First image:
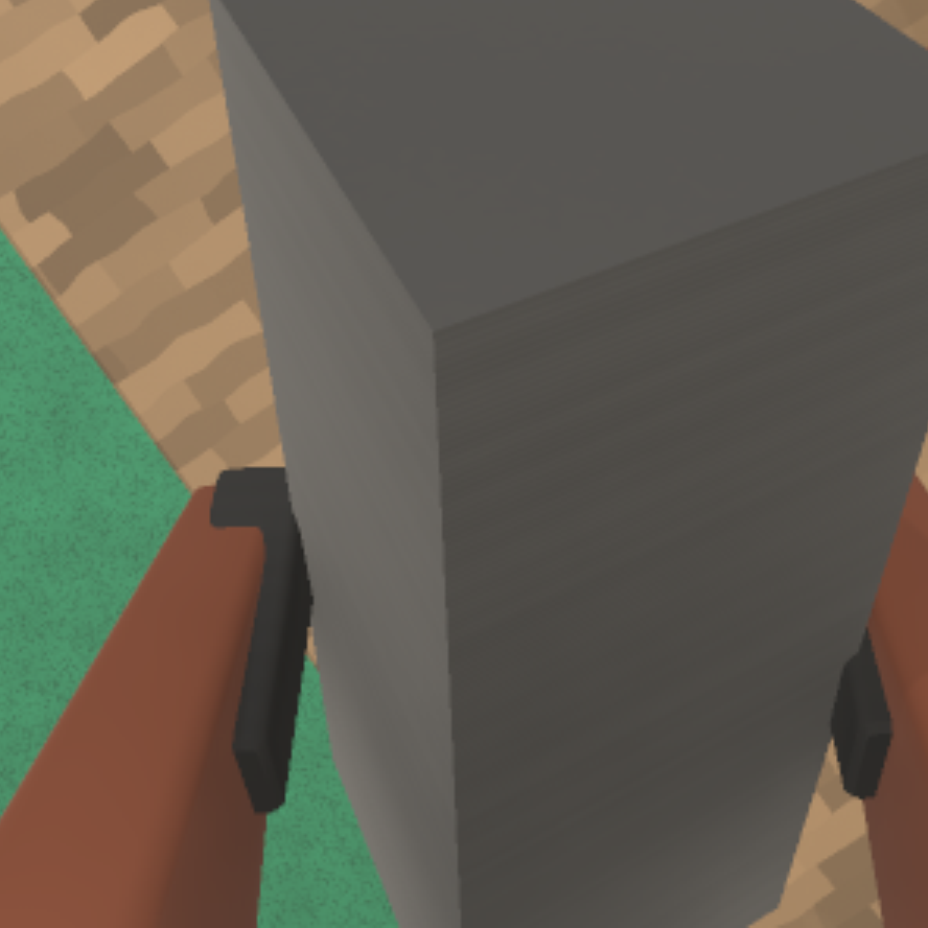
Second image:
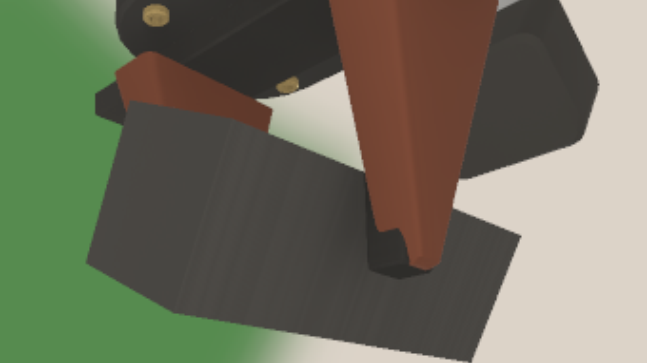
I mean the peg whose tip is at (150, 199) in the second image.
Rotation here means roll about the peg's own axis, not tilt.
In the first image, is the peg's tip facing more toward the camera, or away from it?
Away
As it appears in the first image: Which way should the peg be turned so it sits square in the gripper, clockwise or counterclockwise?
Clockwise
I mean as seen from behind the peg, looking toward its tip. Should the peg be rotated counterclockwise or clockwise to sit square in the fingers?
Clockwise
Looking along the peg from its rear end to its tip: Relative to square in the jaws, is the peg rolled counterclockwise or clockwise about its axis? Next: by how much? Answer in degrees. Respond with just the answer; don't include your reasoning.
Counterclockwise, 27 deg
